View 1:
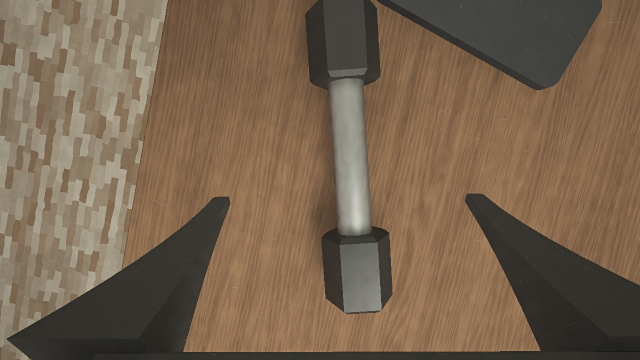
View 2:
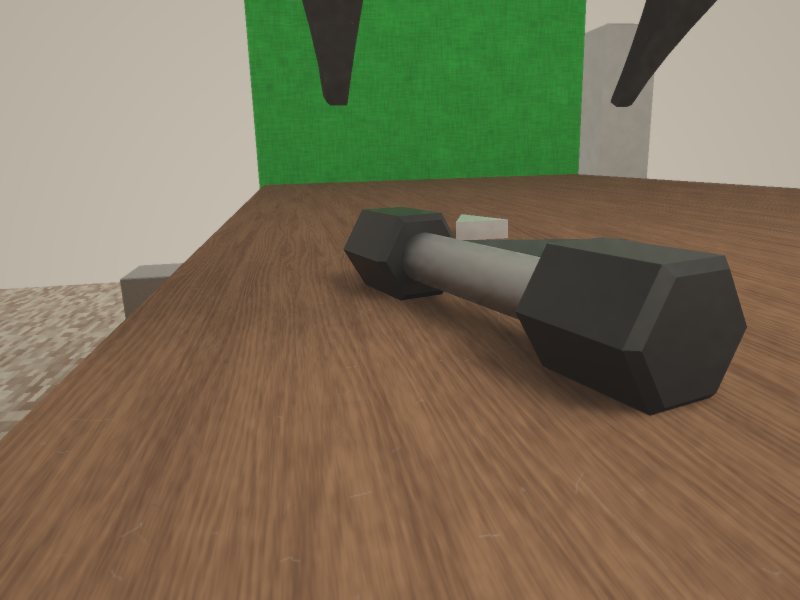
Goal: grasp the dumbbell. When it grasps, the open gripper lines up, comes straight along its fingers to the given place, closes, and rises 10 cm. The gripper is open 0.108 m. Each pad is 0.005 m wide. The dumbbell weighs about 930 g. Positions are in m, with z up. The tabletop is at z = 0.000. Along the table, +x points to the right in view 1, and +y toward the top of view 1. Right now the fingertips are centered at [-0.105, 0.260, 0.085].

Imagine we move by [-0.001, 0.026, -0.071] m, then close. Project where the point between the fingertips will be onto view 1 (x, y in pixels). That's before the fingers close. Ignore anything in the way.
[337, 148]

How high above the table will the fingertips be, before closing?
0.014 m

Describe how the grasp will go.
It's held firmly, and lifts cleanly.

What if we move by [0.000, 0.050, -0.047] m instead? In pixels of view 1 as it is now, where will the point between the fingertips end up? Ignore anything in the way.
[341, 105]

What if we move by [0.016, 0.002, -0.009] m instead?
[379, 192]

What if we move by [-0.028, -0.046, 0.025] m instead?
[277, 324]

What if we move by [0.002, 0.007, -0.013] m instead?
[348, 181]

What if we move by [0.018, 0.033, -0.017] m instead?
[379, 130]

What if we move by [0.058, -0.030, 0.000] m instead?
[471, 263]

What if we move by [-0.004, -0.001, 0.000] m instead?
[337, 199]

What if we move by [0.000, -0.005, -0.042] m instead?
[341, 197]
